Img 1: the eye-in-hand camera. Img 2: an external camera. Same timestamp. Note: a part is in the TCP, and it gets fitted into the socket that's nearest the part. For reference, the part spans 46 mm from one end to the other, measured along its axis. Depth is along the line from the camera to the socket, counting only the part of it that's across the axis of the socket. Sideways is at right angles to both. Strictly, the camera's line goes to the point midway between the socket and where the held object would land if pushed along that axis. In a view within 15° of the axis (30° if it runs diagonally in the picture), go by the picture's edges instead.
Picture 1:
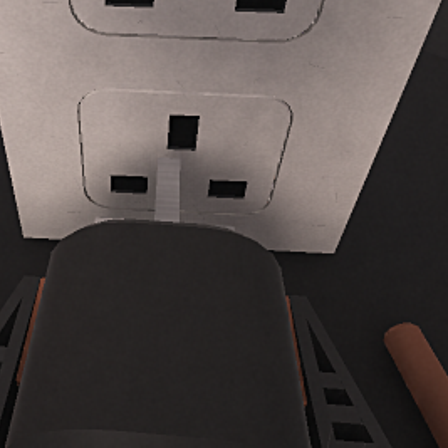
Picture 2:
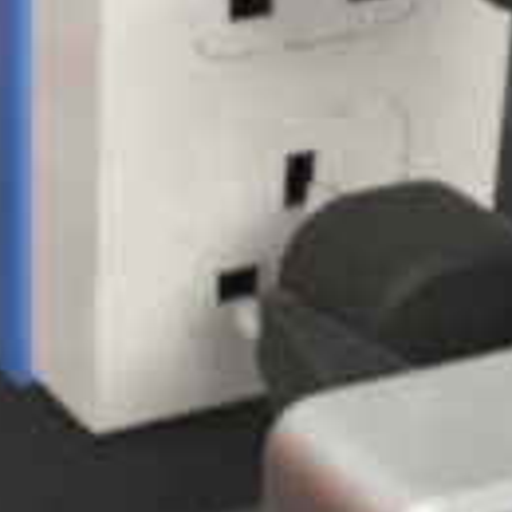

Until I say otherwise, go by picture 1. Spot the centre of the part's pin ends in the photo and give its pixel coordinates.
(166, 196)
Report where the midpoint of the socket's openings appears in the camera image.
(180, 158)
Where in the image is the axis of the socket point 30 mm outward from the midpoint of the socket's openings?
(182, 298)
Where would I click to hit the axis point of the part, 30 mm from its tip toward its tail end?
(160, 364)
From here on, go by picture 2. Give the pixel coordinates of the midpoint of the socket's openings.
(296, 220)
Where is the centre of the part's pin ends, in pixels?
(314, 245)
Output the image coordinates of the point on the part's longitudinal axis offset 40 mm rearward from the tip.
(450, 345)
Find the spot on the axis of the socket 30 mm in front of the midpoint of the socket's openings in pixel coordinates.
(396, 291)
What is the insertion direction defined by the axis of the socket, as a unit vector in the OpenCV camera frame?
[-0.43, -0.43, 0.79]
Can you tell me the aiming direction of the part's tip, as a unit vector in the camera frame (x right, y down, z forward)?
[-0.41, -0.43, 0.81]
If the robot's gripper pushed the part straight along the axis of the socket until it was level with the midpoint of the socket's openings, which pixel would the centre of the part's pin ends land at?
(281, 221)
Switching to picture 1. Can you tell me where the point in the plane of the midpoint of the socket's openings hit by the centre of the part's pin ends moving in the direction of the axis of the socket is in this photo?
(166, 156)
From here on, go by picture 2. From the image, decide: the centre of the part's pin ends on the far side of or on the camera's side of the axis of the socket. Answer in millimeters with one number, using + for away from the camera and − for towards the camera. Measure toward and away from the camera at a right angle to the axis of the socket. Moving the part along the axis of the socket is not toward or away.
-2
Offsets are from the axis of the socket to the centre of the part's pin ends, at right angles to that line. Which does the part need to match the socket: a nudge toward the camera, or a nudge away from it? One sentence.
It needs a nudge away from the camera.
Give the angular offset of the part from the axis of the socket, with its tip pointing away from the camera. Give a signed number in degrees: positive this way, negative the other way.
1
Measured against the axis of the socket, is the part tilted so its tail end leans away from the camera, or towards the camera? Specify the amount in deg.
towards, 1°
